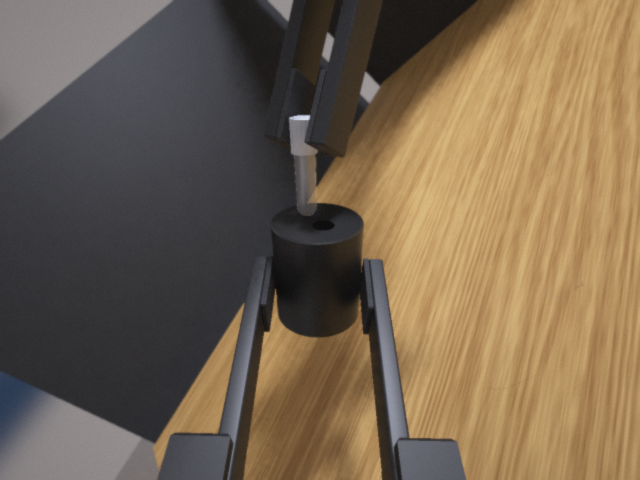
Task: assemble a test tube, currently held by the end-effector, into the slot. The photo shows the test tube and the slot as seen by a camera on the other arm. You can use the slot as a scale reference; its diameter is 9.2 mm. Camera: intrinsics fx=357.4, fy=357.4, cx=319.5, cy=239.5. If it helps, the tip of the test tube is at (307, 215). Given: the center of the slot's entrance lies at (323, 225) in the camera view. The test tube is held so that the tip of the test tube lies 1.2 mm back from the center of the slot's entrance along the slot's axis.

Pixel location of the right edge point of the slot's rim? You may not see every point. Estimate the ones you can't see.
(334, 225)

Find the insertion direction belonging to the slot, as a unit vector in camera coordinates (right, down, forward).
[0.01, 0.88, 0.48]

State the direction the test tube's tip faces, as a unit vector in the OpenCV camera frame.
[0.03, 0.88, 0.47]

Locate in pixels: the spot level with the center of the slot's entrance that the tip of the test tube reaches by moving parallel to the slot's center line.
(307, 217)

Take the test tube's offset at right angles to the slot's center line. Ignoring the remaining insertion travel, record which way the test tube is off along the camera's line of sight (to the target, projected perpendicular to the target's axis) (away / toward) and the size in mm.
Away, 7.5 mm

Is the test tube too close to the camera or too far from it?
Too far

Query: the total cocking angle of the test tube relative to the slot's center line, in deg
1 degree

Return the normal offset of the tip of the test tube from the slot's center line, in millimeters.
9.9 mm
